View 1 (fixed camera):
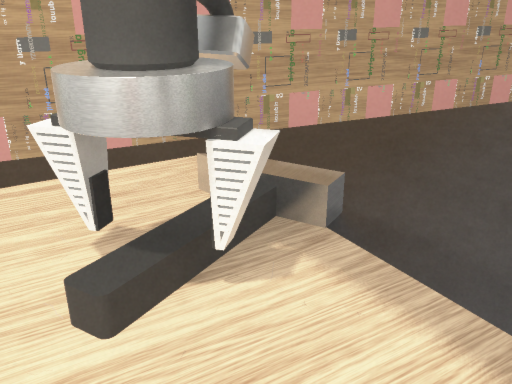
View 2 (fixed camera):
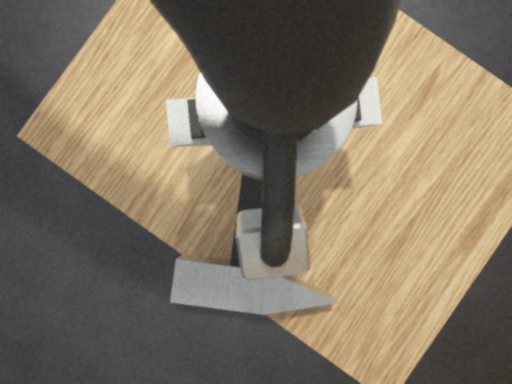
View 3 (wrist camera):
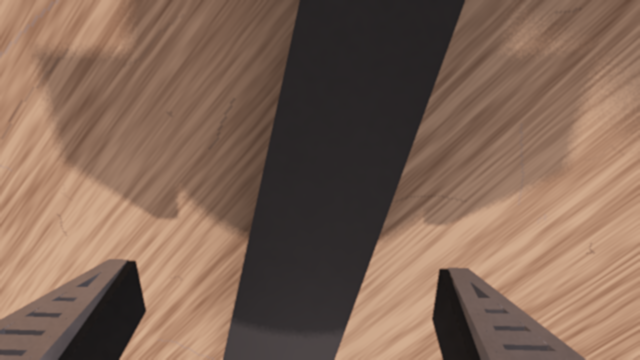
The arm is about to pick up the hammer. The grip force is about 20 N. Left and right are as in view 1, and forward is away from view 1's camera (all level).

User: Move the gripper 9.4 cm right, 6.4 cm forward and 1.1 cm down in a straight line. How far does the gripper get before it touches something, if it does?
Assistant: About 4.7 cm
